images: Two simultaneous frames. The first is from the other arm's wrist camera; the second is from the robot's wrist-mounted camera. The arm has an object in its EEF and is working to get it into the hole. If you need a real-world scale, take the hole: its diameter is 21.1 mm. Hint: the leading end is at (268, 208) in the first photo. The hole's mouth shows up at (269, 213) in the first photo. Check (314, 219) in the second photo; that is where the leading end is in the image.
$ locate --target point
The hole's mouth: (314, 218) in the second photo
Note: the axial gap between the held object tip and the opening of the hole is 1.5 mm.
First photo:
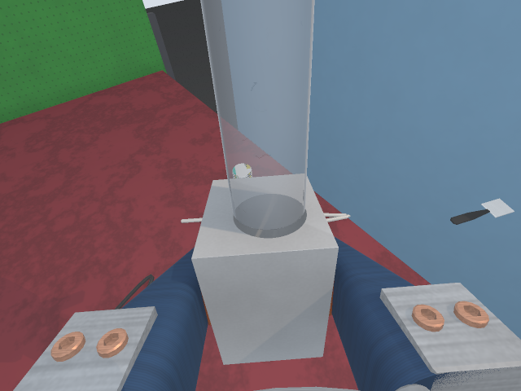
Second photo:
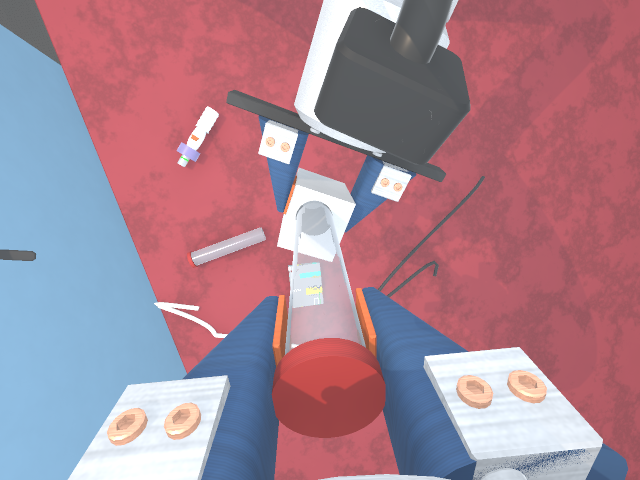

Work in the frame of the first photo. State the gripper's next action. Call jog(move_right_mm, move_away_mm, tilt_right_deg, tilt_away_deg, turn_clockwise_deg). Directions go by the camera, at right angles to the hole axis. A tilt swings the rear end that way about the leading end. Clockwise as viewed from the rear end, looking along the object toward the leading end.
jog(0.2, -0.1, 0, 0, 0)

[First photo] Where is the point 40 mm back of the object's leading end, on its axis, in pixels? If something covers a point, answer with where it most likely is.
(259, 42)

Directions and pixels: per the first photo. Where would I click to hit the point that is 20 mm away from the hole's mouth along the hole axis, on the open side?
(266, 146)

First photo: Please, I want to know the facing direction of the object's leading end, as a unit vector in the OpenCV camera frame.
[0.06, 0.85, 0.53]

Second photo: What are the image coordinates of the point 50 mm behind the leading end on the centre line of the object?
(318, 261)

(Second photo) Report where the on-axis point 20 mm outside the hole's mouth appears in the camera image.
(315, 232)

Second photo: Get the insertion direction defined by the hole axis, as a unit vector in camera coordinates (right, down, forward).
[-0.05, -0.40, 0.92]

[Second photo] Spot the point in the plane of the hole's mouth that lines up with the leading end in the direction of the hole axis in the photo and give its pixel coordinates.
(314, 218)

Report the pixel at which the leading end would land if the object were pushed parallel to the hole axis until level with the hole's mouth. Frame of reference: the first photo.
(268, 213)
